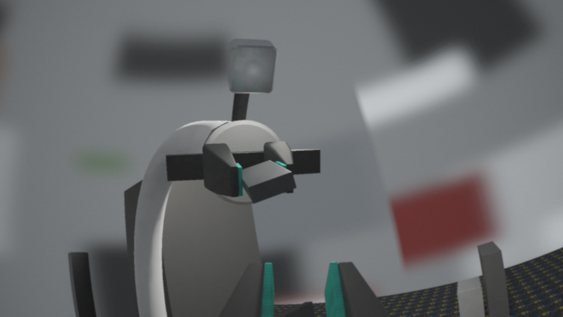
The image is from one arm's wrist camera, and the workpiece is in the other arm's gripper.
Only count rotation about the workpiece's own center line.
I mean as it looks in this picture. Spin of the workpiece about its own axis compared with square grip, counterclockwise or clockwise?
Counterclockwise
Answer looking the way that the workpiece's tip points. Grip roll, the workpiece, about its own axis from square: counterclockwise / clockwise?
Clockwise
